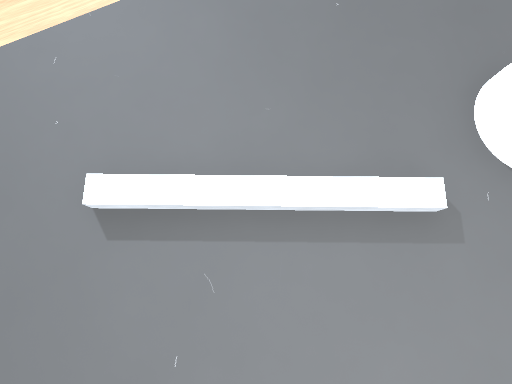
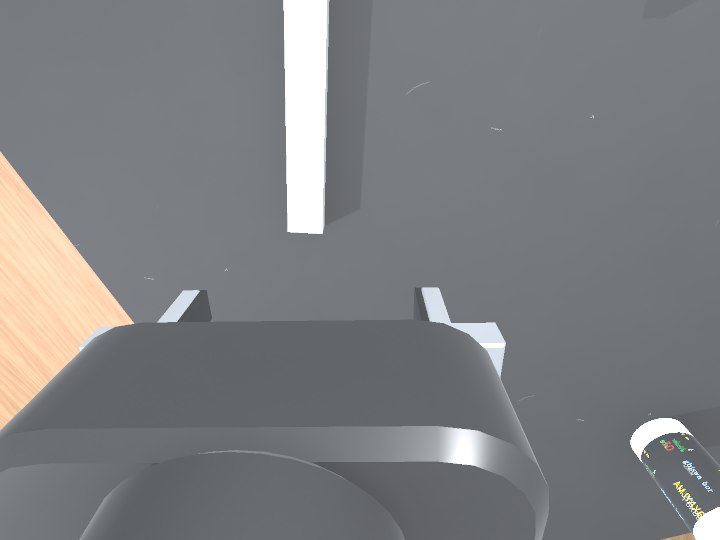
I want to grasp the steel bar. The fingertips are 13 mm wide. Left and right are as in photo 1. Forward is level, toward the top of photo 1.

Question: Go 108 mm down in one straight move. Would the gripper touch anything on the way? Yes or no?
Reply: No
